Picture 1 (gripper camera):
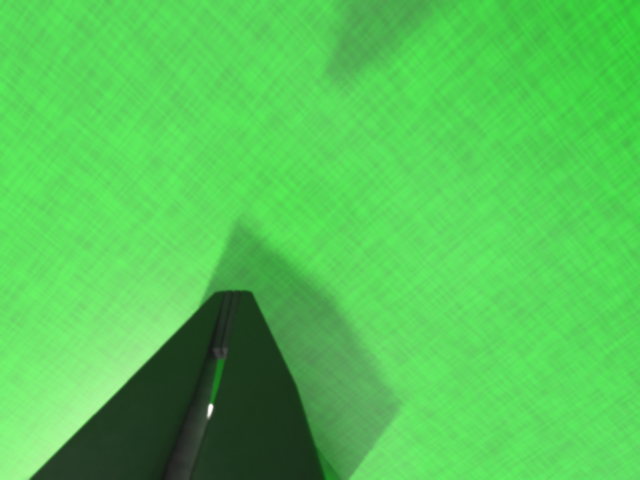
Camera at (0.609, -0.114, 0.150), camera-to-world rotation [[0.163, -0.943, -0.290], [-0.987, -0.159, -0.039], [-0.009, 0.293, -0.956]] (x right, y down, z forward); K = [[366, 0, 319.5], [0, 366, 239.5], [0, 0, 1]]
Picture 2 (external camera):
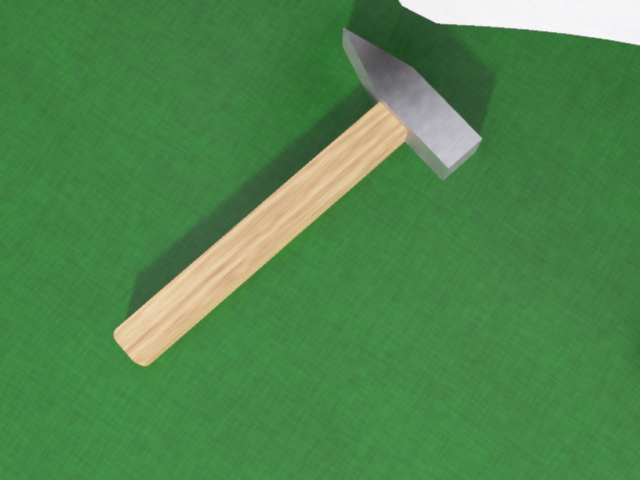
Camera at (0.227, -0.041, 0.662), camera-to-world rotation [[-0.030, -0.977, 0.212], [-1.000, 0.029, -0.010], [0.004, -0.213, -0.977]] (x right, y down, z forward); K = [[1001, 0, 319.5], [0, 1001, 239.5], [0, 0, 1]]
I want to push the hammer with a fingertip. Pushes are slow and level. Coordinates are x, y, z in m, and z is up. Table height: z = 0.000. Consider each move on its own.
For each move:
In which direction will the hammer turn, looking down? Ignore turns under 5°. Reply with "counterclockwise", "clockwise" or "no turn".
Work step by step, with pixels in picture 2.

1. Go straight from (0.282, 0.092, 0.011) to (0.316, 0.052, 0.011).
Center of mass: (396, 123)
Path: (106, 378) to (170, 323)
Looking along the push, its line passes 0.001 m right of the center of mass.
That leaves almost no lever to turn it.
Answer: no turn

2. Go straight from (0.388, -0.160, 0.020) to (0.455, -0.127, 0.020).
Center of mass: (396, 123)
Path: (488, 203) to (432, 108)
Looking along the push, its line passes 0.026 m right of the center of mass.
Pushing on the right turns it counterclockwise.
Answer: counterclockwise

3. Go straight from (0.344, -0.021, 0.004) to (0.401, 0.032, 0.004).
Center of mass: (396, 123)
Path: (281, 279) to (201, 199)
Looking along the push, its line passes 0.129 m left of the center of mass.
Pushing on the left turns it clockwise.
Answer: clockwise

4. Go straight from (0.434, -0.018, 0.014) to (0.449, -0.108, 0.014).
Center of mass: (396, 123)
Path: (273, 145) to (405, 121)
Looking along the push, its line passes 0.001 m left of the center of mass.
The fingertip meets that side 59° from head-on, so it slides along it, and the force ends up right of the center of mass.
That turns it counterclockwise.
Answer: counterclockwise

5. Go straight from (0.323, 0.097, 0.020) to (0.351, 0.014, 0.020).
Center of mass: (396, 123)
Path: (97, 313) to (226, 266)
Looking along the push, its line passes 0.054 m right of the center of mass.
Pushing on the right turns it counterclockwise.
Answer: counterclockwise
